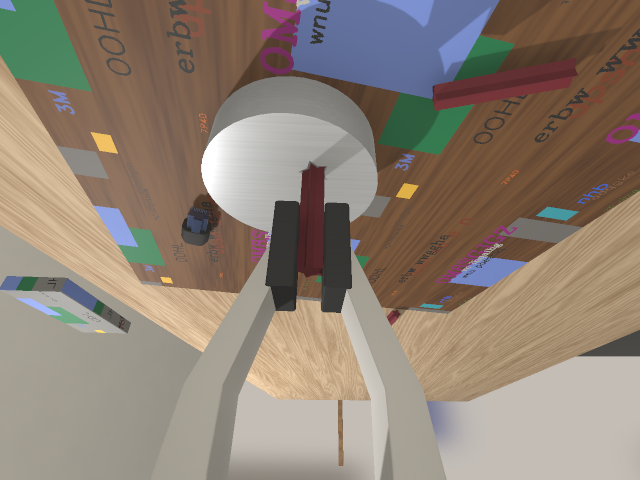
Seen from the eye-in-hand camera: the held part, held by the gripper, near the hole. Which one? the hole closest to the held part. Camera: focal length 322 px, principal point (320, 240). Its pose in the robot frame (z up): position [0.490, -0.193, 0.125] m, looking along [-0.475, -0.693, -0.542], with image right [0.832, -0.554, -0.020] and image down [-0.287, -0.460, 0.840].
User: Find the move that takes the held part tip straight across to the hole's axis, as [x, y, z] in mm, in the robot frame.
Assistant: [-0.3, -0.4, 0.0]

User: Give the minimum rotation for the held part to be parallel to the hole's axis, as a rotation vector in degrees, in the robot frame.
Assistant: [0, 0, 0]

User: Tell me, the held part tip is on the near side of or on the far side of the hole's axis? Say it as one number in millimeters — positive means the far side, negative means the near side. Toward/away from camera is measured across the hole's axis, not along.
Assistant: -0.5

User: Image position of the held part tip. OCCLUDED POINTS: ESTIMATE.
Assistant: (314, 171)

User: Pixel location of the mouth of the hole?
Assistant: (314, 172)

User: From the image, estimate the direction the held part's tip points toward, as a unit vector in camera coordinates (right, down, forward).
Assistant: [0.02, -0.84, 0.54]

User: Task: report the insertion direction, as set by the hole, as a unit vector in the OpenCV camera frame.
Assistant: [0.02, -0.84, 0.54]

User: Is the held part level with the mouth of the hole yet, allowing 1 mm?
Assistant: Yes

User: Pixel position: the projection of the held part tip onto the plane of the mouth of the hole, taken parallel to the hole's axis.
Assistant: (314, 171)
